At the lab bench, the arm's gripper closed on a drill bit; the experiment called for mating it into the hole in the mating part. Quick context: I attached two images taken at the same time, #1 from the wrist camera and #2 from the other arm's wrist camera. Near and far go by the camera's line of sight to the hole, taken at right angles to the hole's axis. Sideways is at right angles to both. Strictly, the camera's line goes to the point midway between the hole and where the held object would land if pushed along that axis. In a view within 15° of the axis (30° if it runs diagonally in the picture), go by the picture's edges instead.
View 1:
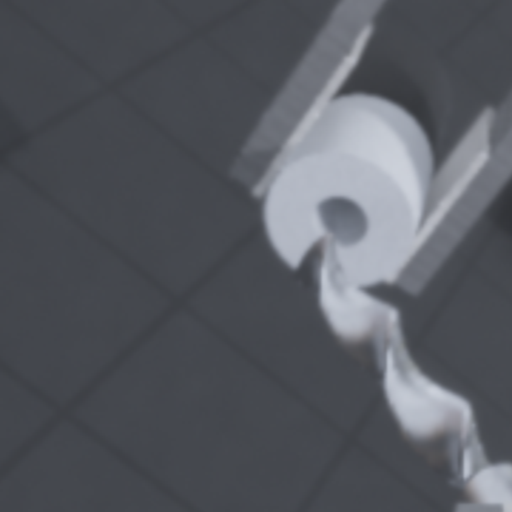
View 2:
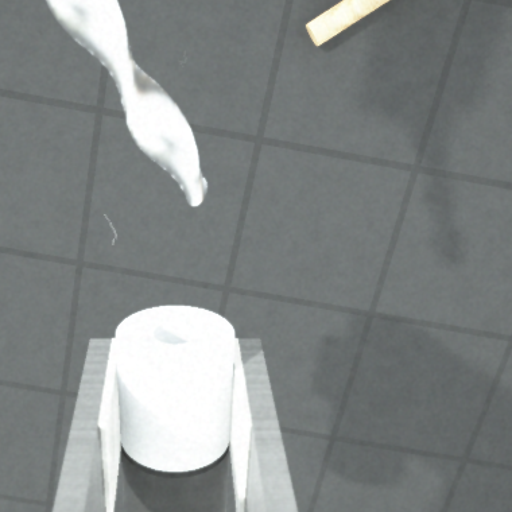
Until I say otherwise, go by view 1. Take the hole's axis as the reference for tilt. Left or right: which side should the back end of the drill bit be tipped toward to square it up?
Left

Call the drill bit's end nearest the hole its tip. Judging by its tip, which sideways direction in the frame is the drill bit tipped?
Left

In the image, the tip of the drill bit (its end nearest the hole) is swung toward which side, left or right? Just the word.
left

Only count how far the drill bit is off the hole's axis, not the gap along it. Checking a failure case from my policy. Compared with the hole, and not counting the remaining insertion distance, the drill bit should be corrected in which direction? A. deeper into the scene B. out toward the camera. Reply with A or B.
A

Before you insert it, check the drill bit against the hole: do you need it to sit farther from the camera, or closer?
Farther

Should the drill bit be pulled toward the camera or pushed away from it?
pushed
